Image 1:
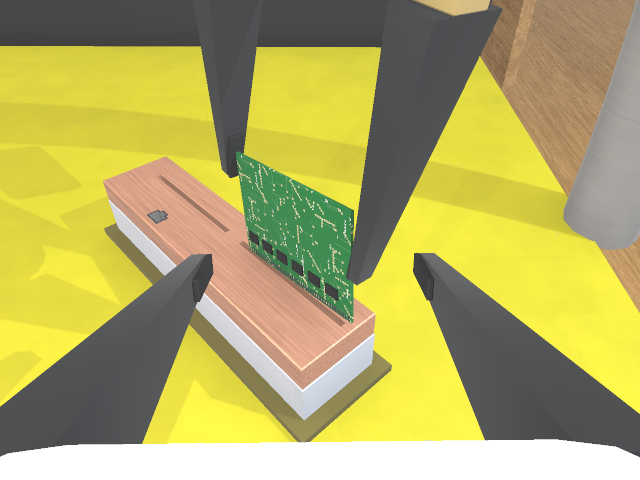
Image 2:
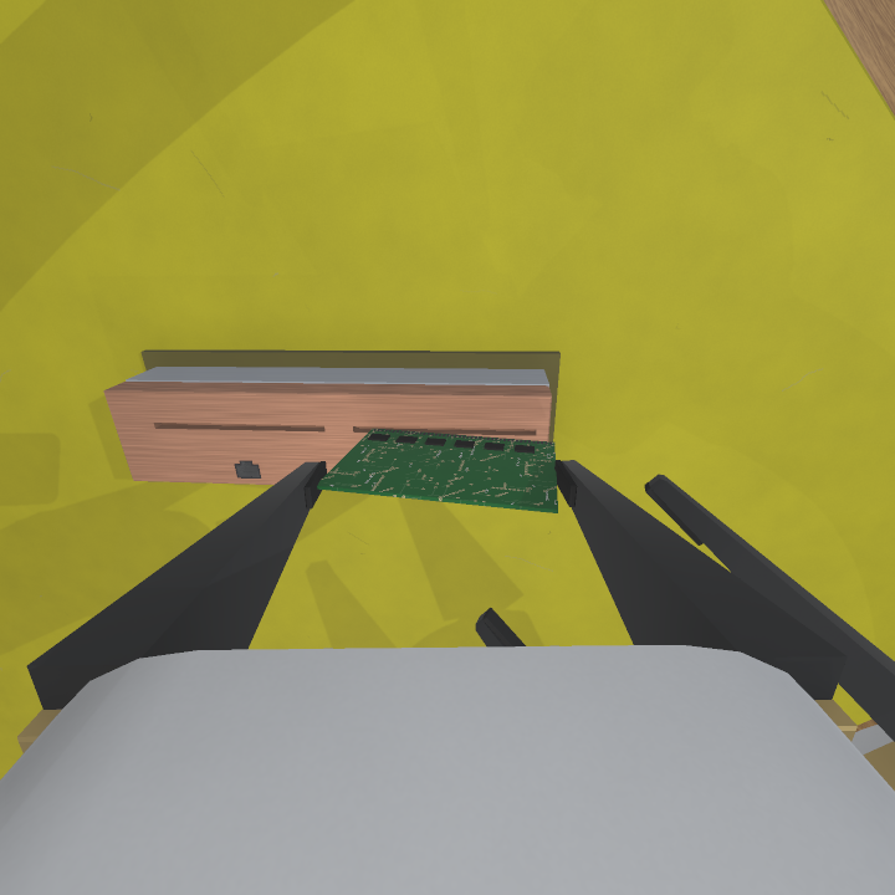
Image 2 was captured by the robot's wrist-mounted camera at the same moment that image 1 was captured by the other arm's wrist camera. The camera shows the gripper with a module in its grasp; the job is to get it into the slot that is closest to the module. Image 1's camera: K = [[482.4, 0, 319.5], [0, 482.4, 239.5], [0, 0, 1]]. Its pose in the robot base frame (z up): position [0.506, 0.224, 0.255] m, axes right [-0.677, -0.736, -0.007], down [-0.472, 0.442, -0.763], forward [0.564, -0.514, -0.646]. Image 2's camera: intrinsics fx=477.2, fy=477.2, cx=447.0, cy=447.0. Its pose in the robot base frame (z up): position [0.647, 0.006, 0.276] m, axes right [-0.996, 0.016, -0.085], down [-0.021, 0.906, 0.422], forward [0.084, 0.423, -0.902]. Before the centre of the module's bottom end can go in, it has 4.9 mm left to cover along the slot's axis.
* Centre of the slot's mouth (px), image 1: x=287, y=279
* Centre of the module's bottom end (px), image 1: x=296, y=282
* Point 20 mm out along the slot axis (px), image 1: x=285, y=254
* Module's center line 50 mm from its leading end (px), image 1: x=289, y=207
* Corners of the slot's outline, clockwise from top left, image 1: x=239, y=243, x=243, y=241, x=344, y=322, x=340, y=326
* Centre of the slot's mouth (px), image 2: x=443, y=430
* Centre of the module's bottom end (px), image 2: x=460, y=436
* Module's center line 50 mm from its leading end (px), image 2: x=440, y=479
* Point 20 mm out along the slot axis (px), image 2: x=439, y=447
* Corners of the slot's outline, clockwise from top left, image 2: x=353, y=426, x=535, y=429, x=535, y=435, x=354, y=432
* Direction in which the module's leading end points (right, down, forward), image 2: [0.19, -0.37, 0.91]
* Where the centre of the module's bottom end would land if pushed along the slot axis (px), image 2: x=461, y=432
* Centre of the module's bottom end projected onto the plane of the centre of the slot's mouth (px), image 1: x=296, y=288

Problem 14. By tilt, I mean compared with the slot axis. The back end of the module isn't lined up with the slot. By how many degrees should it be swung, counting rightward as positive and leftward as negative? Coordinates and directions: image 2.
+6°

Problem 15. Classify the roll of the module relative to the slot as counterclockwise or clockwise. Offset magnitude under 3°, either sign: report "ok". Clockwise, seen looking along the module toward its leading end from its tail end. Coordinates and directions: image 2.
ok

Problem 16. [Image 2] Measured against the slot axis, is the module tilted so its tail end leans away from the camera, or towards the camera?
Towards

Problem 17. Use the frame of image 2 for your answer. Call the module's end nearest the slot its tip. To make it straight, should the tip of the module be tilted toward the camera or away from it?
The tip should be tilted 2° toward the camera.

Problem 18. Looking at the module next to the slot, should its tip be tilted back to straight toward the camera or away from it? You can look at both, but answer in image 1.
Its tip should be tilted back away from the camera.

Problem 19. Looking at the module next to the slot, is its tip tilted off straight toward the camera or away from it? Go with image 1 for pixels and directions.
Its tip is tilted off toward the camera.
